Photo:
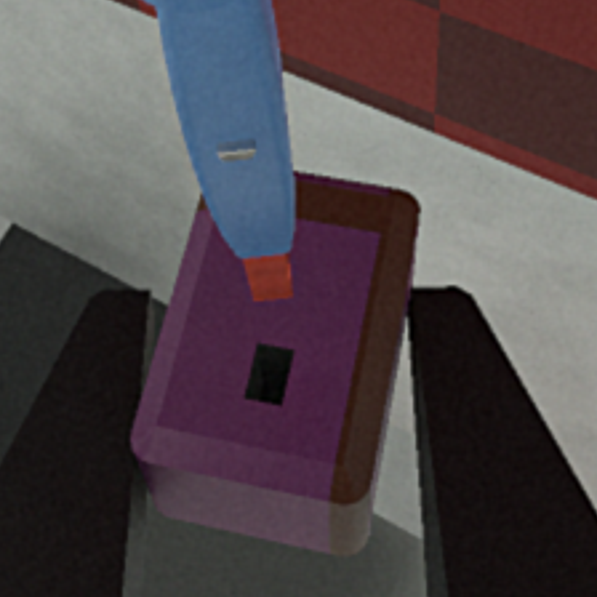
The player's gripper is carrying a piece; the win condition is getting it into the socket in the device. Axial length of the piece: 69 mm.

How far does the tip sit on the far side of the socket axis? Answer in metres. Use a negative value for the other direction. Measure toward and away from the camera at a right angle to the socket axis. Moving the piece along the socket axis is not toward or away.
0.0033

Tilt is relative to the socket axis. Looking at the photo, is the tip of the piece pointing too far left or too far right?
It's pointing too far right.

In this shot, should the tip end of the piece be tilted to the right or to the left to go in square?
It should be tilted to the left.

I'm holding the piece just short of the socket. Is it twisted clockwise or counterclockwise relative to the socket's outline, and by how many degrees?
Counterclockwise, 18 degrees.

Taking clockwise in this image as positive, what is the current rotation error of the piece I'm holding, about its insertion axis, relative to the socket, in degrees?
-18°

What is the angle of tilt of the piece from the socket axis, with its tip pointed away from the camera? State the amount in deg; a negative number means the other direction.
5

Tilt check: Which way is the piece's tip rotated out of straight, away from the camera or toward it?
The tip is rotated 5° away from the camera.

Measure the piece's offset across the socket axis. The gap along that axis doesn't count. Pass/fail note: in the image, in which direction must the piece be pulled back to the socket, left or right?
Left

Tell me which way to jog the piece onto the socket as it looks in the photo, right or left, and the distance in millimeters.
Left, 0.9 millimeters
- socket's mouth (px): (269, 374)
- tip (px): (271, 271)
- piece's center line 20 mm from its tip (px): (243, 141)
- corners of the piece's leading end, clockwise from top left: (249, 244), (287, 240), (293, 298), (254, 302)
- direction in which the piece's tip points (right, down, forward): [0.10, 0.49, 0.87]
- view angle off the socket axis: 22 degrees
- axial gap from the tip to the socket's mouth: 0.0103 m
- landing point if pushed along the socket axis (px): (277, 331)
